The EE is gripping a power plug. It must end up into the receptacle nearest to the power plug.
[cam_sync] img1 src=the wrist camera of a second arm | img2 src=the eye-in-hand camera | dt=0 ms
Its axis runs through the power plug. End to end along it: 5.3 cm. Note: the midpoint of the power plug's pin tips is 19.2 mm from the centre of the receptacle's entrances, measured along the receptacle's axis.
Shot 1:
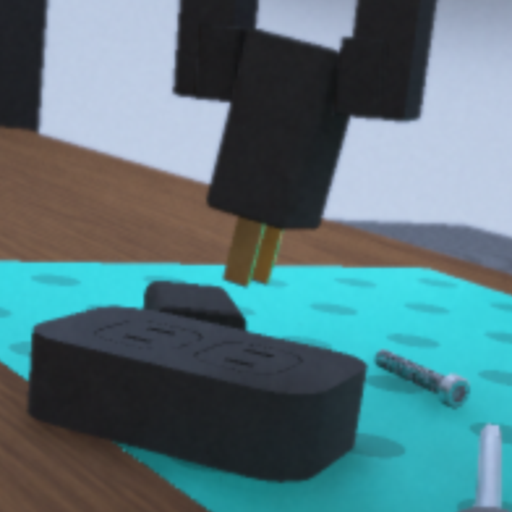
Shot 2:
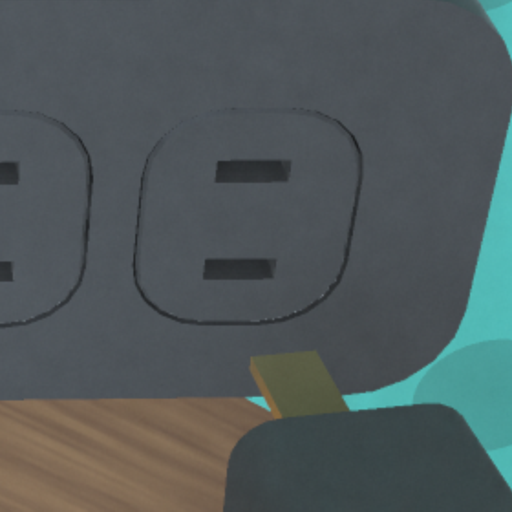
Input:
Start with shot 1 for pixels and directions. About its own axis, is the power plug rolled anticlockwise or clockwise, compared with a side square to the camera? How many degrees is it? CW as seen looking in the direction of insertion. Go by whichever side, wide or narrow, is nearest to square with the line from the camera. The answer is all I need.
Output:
Clockwise, 21°
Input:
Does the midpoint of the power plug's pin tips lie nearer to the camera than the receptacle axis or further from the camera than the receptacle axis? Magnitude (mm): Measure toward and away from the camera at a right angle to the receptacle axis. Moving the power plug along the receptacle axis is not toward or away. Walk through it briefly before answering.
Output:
Shot 1: leading end at (245, 282), receptacle at (249, 357)
Shot 2: leading end at (275, 410), receptacle at (246, 221)
Let g be the gap along the axis, d the offset away from shot 1's camera, and s the offset to the right in shot 1
s ≈ -3.1 mm
In shot 1 it looks 17.0 mm out along the axis: 0.97 g + 0.23 d = 17.0
In shot 2 it looks 17.8 mm out along the axis: 0.64 g - 0.77 d - 0.02 s = 17.8
Solving: g = 19.2 mm, d = -7.1 mm
Answer: Nearer, 7.1 mm
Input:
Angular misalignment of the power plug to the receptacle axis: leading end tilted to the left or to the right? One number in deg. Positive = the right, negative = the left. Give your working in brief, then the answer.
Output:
Leading end at (245, 282)
50 mm back along its center line: (304, 60)
If it were straight, that would be at (275, 54)
The difference has a component of 30.3 px to the right
At about 4.56 px/mm, that's 30.3 / 4.56 = 6.6 mm
Its back end leans asin(6.6 / 50) = 8° that way, so its leading end points to the left
Answer: -8
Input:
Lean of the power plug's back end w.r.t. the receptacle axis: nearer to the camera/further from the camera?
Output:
Further
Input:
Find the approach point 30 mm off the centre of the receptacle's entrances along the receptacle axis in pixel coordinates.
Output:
(265, 233)
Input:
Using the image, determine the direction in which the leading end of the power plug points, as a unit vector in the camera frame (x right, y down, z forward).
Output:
[-0.25, 0.91, 0.32]
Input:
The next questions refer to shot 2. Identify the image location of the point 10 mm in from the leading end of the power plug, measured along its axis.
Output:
(312, 483)
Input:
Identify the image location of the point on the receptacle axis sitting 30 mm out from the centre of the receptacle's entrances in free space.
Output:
(315, 434)
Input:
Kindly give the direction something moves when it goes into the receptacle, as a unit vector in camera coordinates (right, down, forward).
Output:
[-0.03, -0.50, 0.87]
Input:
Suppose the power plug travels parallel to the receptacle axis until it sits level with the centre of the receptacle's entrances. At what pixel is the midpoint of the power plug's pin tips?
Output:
(235, 279)
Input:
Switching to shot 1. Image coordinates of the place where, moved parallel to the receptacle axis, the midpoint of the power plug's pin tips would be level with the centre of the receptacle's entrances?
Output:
(235, 363)
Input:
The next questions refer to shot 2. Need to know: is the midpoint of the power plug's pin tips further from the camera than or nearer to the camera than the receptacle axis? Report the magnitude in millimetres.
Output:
Further, 7.2 mm
